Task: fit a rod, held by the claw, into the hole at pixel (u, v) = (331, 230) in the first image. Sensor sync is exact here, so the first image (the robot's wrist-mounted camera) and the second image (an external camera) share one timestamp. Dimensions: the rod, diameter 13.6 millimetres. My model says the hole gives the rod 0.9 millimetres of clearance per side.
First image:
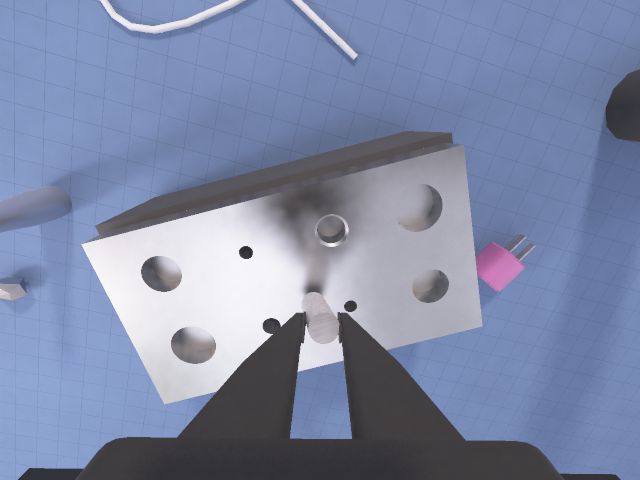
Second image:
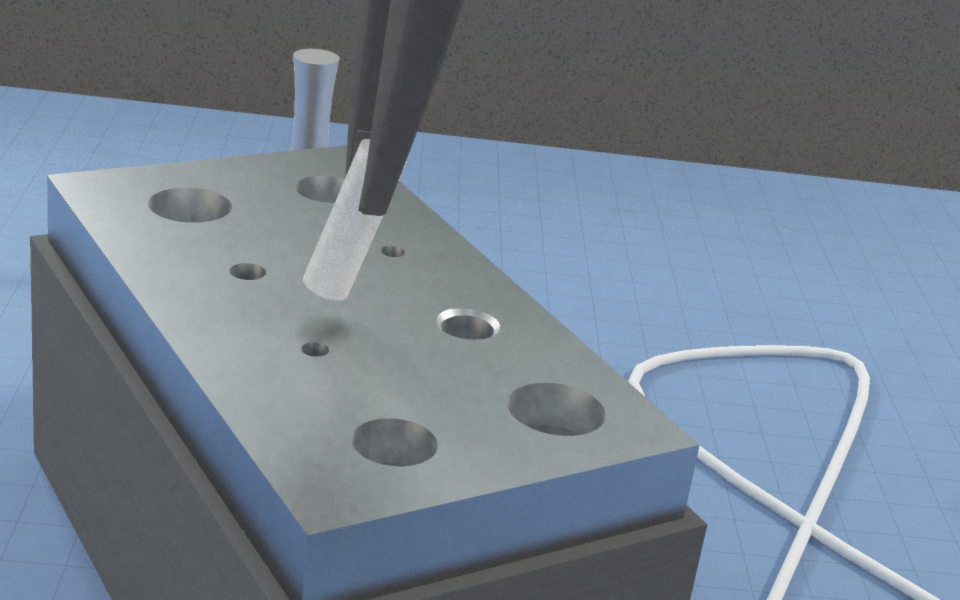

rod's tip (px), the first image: (313,304)
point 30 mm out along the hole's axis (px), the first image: (337,249)
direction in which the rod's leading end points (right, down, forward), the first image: [-0.12, -0.04, 0.99]
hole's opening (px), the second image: (468,323)
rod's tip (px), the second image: (325,286)
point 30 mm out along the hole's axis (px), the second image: (480,229)
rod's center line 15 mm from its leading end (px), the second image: (344,242)
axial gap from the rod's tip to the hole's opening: 0.76 cm
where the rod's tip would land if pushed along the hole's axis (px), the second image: (323,310)
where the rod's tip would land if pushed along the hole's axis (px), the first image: (313,297)
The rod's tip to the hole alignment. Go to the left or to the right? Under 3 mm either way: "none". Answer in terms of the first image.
right
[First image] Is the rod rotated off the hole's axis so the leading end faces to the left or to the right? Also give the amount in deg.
6 degrees left
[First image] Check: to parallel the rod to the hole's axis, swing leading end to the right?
yes
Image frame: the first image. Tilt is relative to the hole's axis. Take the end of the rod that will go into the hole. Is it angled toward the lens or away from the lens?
Away from the lens
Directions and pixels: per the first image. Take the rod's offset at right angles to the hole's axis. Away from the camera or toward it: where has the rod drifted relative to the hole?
Away from it
